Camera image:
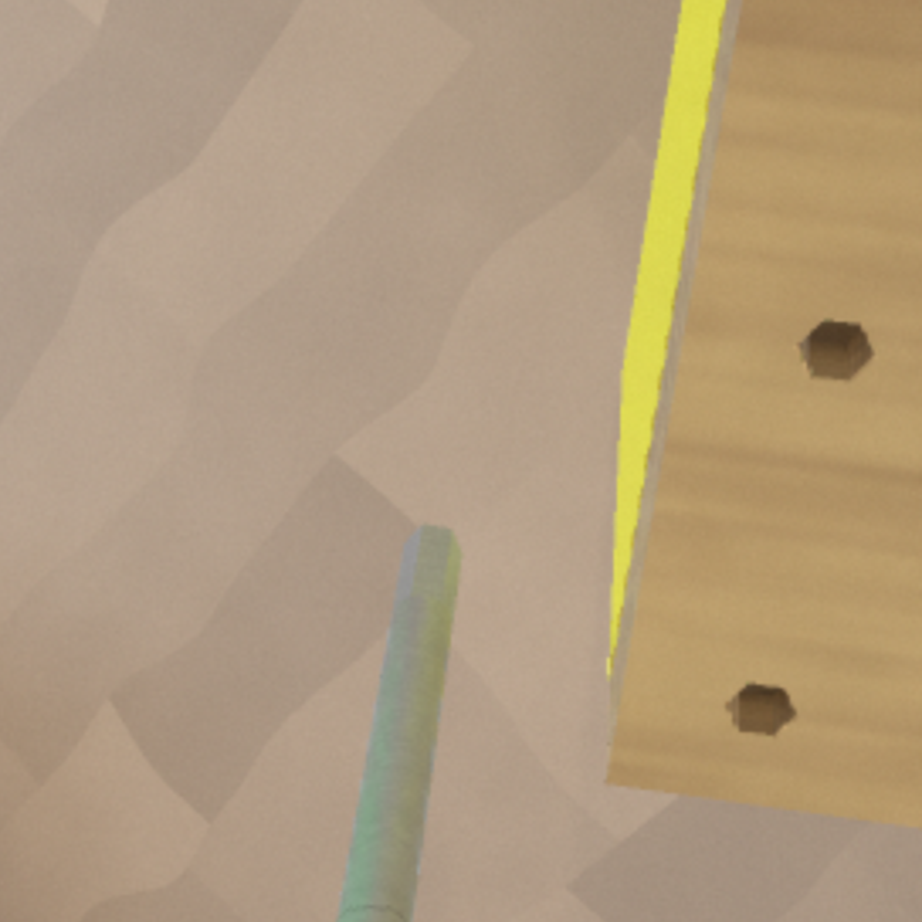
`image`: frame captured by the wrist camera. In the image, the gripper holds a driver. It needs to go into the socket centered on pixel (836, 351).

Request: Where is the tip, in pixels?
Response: [433, 547]

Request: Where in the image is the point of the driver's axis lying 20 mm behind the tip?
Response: [408, 708]

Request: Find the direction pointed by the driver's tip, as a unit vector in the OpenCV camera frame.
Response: [0.12, -0.40, 0.91]

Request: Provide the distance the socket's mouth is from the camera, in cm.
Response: 16.2 cm

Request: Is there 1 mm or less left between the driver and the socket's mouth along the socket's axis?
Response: yes

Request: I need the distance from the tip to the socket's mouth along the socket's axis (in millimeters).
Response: 0

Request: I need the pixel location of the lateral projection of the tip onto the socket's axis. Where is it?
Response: [836, 354]

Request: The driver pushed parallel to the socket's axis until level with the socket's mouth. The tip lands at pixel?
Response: [434, 544]

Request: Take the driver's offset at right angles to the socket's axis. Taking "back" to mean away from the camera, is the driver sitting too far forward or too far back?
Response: too far back

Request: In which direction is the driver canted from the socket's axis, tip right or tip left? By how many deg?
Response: 1 degree left

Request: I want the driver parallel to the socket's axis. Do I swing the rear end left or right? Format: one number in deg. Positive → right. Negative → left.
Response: -1

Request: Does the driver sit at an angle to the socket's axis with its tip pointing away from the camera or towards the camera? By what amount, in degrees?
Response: 7 degrees away

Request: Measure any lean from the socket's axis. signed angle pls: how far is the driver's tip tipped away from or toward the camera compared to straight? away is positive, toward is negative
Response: +7°

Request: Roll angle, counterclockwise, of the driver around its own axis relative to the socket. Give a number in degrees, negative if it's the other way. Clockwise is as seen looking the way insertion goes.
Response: -3

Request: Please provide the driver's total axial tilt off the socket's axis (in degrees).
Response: 7

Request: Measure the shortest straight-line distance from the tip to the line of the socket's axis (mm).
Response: 28
